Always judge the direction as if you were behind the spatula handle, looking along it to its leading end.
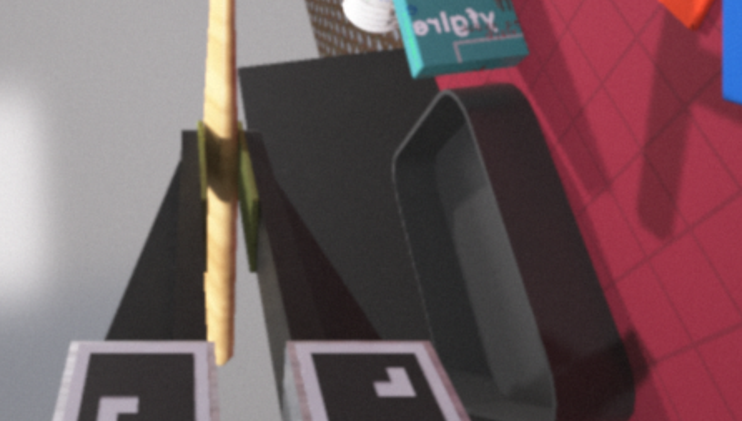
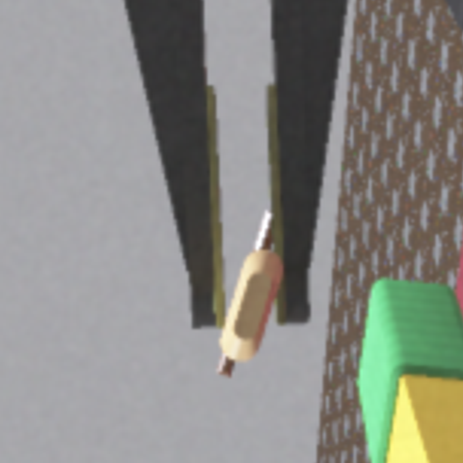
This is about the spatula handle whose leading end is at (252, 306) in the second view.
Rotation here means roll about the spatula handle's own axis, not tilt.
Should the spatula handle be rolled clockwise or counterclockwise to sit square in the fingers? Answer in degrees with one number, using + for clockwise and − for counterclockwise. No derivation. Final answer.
20

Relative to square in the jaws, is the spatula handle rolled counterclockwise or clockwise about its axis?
Counterclockwise

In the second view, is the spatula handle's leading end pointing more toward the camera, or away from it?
Toward
